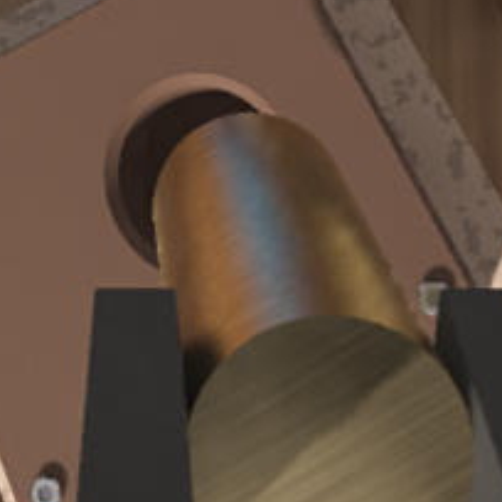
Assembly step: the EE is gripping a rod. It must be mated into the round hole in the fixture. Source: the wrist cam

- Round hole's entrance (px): (199, 175)
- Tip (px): (250, 209)
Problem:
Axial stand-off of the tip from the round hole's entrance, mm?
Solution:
Unclear from nearly end-on: probably 5 to 28 mm. A side view would help.
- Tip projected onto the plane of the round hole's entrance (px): (273, 201)
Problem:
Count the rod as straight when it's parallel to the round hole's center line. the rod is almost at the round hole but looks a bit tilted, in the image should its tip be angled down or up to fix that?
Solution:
its tip should be angled down.
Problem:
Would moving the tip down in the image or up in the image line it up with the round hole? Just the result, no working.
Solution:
Up
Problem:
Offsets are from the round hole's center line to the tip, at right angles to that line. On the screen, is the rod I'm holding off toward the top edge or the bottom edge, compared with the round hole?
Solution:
bottom
